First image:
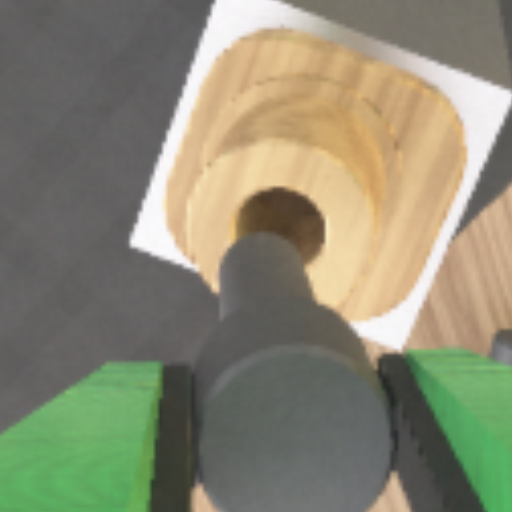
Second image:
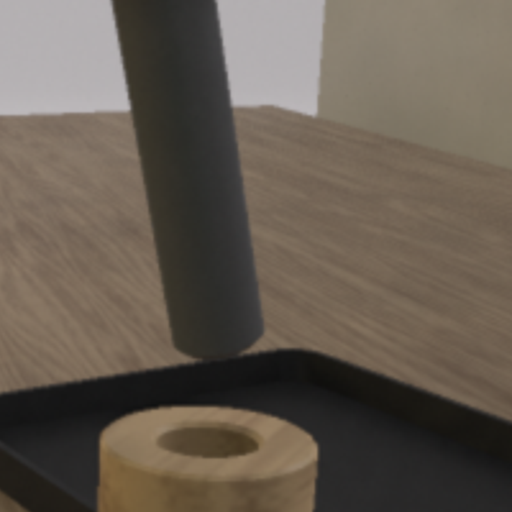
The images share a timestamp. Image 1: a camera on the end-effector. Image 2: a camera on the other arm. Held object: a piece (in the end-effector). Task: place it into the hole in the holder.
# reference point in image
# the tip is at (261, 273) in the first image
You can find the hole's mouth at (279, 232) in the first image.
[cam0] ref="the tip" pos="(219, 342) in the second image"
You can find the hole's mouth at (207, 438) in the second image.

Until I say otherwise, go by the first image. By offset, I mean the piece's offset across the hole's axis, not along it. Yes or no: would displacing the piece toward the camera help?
Yes
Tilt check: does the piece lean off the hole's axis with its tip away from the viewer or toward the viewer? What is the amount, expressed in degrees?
13° away
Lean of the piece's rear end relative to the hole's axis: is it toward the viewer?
yes
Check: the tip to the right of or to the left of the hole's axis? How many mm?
0 mm
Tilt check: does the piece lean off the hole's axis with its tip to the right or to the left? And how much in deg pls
7° left
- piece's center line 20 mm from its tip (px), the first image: (271, 325)
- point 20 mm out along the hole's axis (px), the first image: (253, 306)
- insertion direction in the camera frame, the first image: [0.13, -0.29, 0.95]
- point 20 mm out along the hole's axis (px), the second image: (216, 241)
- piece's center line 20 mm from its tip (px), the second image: (187, 147)
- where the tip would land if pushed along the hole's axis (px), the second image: (214, 436)
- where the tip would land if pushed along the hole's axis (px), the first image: (273, 239)
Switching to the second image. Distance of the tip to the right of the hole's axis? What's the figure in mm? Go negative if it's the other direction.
1
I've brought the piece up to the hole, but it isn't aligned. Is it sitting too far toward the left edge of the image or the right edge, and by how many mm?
The right edge, 1 mm
